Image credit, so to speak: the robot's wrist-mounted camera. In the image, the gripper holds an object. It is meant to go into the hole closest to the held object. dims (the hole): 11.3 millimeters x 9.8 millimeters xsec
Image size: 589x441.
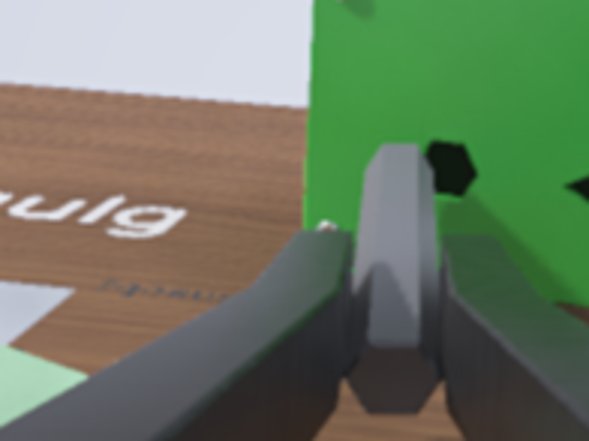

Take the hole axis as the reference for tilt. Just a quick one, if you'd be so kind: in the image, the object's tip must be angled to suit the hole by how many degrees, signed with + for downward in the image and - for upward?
+8.6°

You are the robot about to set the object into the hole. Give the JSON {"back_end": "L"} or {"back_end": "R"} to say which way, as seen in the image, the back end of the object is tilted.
{"back_end": "R"}

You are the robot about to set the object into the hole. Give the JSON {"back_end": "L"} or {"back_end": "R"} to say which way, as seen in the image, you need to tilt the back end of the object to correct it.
{"back_end": "L"}

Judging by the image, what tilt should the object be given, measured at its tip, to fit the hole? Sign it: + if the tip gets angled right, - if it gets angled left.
17.9°

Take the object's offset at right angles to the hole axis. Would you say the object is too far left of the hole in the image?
Yes
